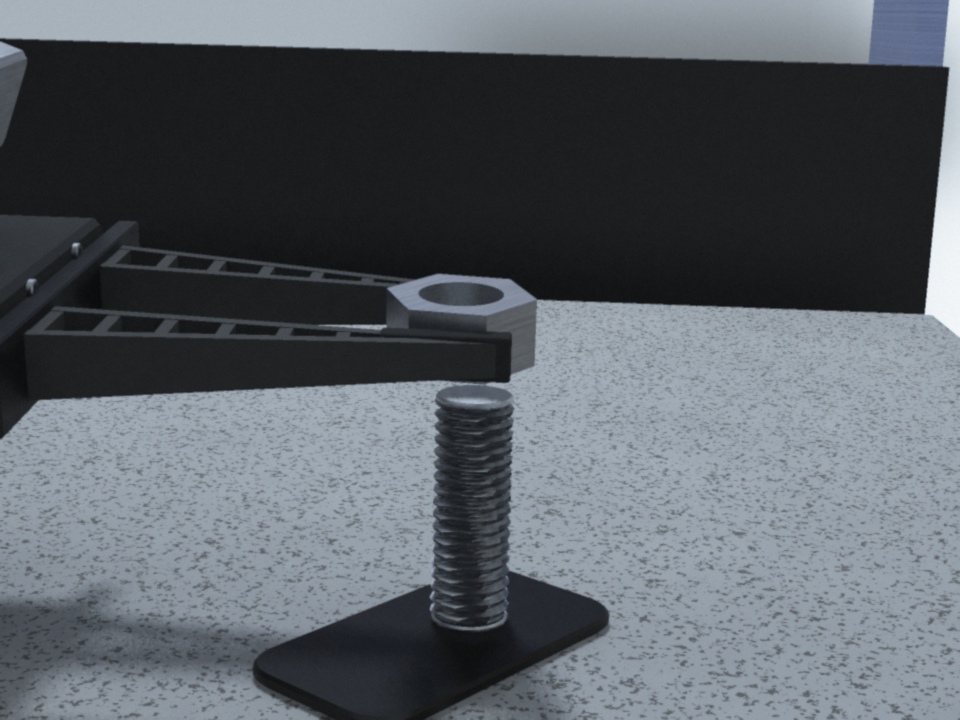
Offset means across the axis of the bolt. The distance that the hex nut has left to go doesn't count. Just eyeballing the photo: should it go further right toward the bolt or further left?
It should go further right.
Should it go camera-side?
Yes.
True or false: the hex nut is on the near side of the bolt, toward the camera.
False
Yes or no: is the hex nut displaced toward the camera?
No
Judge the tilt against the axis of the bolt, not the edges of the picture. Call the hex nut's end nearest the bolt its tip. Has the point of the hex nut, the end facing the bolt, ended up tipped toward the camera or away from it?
Away from it
